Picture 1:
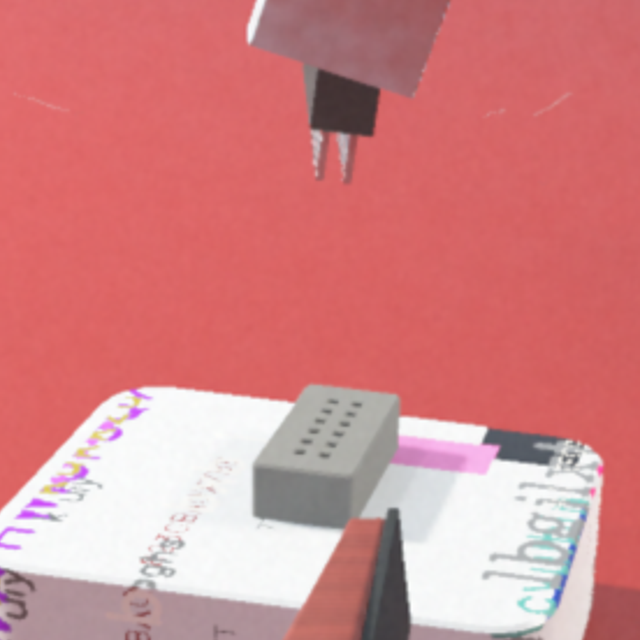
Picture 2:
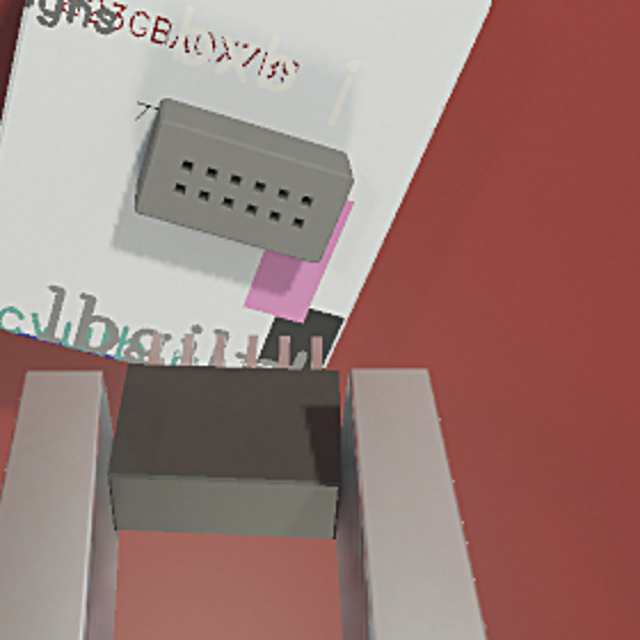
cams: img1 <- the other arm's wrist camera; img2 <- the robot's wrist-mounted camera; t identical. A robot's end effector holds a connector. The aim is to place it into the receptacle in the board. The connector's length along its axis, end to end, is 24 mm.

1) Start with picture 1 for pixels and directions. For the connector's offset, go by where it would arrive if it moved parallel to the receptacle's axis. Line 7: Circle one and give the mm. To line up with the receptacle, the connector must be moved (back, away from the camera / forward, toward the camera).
Back, away from the camera, 2.1 mm
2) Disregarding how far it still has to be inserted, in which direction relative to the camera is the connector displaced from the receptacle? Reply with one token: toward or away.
toward
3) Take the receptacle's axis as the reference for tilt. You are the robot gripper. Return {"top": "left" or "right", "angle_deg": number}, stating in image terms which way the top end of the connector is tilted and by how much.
{"top": "right", "angle_deg": 6.4}
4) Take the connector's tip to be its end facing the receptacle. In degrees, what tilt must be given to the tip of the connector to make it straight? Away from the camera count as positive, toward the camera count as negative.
-4.4°
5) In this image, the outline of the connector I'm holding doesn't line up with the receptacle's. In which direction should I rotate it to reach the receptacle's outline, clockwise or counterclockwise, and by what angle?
Clockwise, 18.4°.
